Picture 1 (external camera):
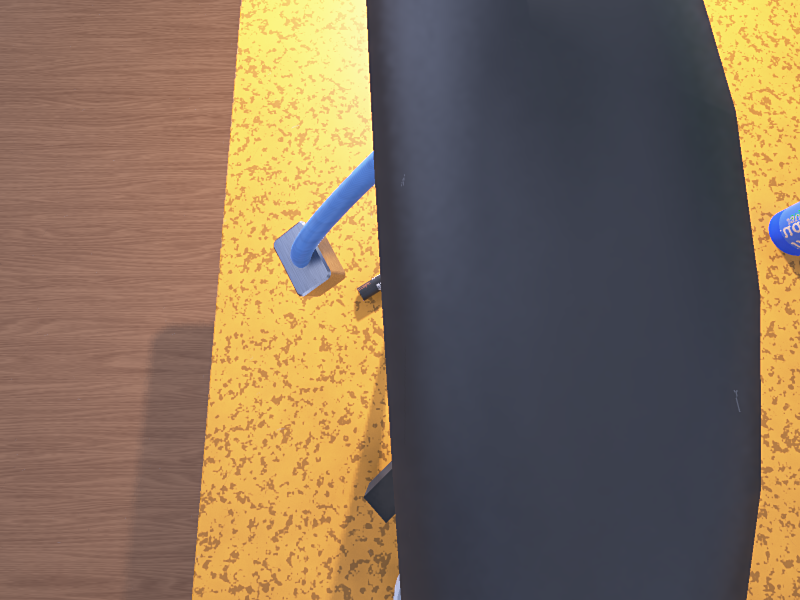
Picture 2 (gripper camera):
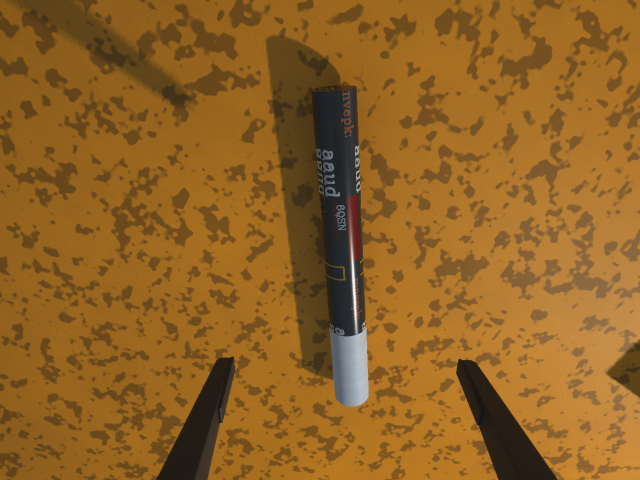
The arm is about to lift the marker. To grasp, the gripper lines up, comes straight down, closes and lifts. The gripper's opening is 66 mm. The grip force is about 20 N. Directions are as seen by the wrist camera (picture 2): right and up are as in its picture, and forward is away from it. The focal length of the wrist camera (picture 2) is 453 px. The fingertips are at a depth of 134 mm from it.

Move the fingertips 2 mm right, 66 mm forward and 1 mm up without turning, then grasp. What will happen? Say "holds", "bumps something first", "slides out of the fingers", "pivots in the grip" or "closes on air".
holds

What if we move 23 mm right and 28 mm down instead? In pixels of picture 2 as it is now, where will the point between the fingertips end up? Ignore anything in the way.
(422, 459)

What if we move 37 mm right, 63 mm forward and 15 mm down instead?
(423, 358)

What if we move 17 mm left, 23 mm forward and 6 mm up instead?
(293, 330)

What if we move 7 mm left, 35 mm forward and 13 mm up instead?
(322, 302)

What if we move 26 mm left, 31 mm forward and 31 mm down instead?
(270, 425)

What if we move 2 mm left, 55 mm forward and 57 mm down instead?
(332, 464)

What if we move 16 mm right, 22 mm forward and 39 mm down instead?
(387, 459)

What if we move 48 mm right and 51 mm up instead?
(506, 191)
